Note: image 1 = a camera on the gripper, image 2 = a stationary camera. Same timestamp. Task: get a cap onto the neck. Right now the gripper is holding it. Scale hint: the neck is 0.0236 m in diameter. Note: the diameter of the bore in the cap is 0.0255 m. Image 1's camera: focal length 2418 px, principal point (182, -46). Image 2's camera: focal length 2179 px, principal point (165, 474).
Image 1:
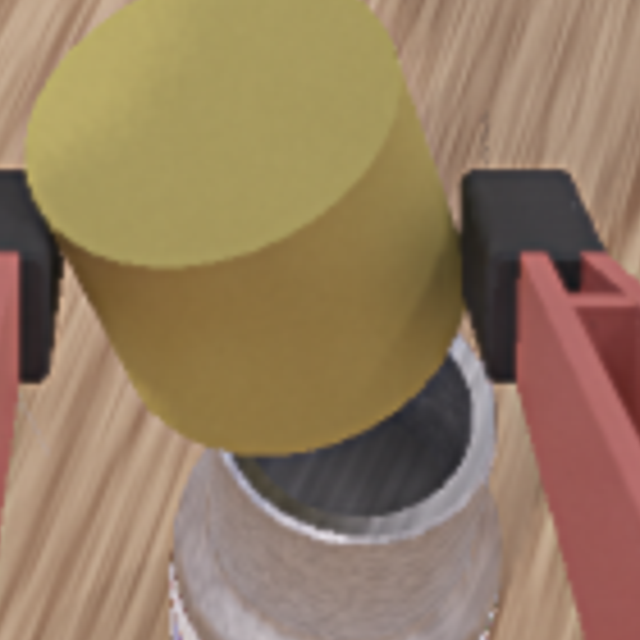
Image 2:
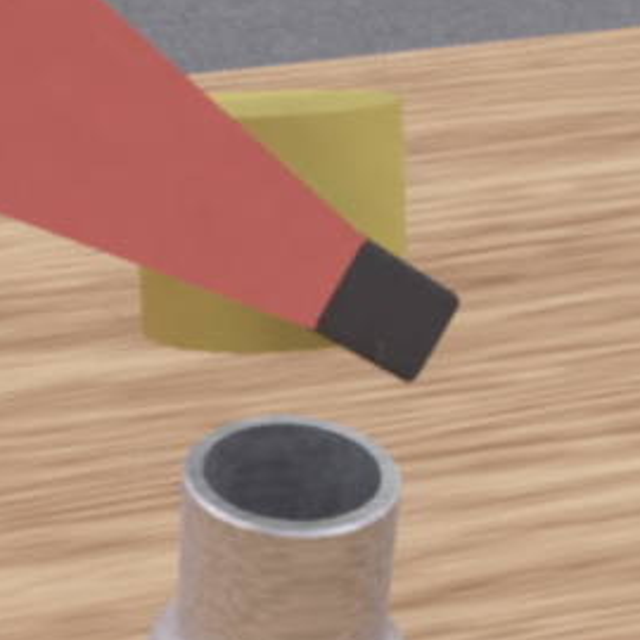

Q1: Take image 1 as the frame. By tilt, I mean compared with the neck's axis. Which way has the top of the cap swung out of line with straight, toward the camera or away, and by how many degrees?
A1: Away from the camera, 5°
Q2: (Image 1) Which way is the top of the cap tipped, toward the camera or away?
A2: away
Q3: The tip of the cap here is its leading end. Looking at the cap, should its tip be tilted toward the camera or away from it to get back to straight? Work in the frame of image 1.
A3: away
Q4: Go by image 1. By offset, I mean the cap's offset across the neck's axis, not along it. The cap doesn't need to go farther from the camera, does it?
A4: No, it doesn't.
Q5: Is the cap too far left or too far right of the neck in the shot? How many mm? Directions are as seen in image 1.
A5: Left, 6 mm
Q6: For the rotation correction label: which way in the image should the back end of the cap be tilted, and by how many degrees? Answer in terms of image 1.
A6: Right, 18°
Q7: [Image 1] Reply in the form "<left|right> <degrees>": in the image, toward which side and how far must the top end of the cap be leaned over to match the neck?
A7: right 18
